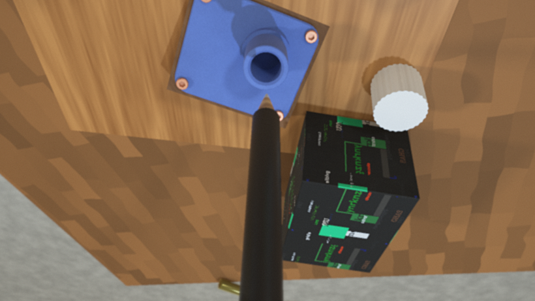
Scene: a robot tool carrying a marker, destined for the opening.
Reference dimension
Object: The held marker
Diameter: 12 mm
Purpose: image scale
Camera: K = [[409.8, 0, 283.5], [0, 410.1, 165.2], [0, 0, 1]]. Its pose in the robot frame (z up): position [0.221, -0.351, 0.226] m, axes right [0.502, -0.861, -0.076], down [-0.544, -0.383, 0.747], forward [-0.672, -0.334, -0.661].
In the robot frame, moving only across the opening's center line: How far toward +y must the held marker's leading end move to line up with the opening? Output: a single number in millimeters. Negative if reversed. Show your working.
Move to the right ≈ -0.6 mm, along [0.46, -0.88, -0.10]
Move away from the viewer ≈ -5.6 mm, along [-0.84, -0.47, 0.28]
y: -0.6 × -0.88 + -5.6 × -0.47 = 3.2 mm
Final answer: 3.2
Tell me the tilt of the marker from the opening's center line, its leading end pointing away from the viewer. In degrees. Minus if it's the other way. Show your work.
Leading end at (266, 94)
50 mm back along its center line: (264, 162)
If it were straight, that would be at (266, 148)
The difference has a component of 14.5 px away from the viewer
At about 2.3 px/mm, that's 14.5 / 2.3 = 6.3 mm
Its tail end leans asin(6.3 / 50) = 7° that way, so its leading end points toward the viewer
Final answer: -7
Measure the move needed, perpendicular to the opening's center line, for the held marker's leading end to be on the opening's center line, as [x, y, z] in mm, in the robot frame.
[4.4, 3.1, -1.5]
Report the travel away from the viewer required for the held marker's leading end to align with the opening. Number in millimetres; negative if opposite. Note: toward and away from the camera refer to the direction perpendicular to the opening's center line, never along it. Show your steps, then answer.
Leading end at (266, 94), opening at (265, 68)
Gap along the axis ≈ 20.6 mm
Pushed straight in, it lands at (266, 79)
Its miss has a component of 10.5 px away from the viewer
Scale that way ≈ 1.89 px/mm
Offset = 10.5 / 1.89 = 5.6 mm
Final answer: -5.6
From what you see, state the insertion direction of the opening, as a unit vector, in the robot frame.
[-0.29, -0.05, -0.96]
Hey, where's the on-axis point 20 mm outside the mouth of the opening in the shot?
(265, 83)
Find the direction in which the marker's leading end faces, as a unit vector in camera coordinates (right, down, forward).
[-0.02, -0.64, 0.77]
